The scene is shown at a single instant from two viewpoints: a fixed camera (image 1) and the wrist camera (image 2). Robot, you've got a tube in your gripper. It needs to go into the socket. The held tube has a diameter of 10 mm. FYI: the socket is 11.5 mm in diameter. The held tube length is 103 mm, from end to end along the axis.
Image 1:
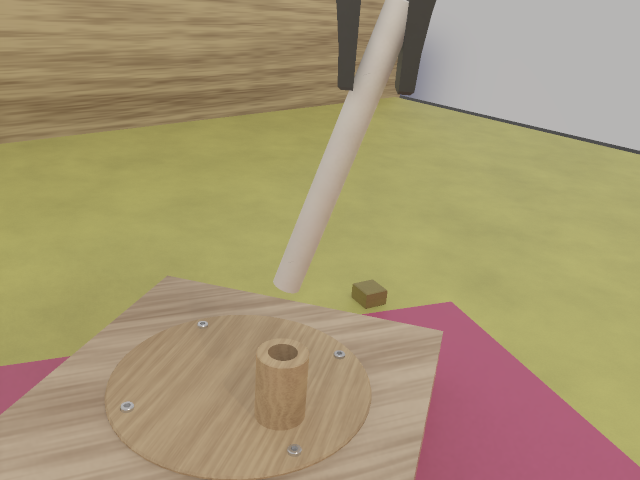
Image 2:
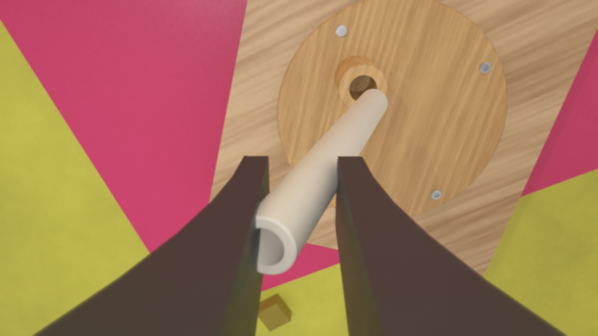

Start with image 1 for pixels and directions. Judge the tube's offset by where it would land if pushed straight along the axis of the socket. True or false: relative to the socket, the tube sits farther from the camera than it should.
False

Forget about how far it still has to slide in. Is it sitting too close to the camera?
Yes

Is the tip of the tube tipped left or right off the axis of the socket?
Left

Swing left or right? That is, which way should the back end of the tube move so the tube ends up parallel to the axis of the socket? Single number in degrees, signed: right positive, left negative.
-17

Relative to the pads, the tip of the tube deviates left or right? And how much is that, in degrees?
17 deg left

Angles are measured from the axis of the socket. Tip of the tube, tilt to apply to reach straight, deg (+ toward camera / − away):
2°
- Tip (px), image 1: x=286, y=285
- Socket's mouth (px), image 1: x=282, y=352
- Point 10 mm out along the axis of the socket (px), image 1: x=284, y=329
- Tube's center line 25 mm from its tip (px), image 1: x=310, y=225
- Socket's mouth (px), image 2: x=363, y=89
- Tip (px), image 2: x=373, y=103
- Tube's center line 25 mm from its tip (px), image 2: x=360, y=120
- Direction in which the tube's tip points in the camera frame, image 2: [0.30, -0.34, 0.89]
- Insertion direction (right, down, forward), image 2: [0.01, -0.36, 0.93]
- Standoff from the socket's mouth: 29.2 mm
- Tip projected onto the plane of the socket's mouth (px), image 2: x=363, y=87
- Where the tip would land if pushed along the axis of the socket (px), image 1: x=282, y=353
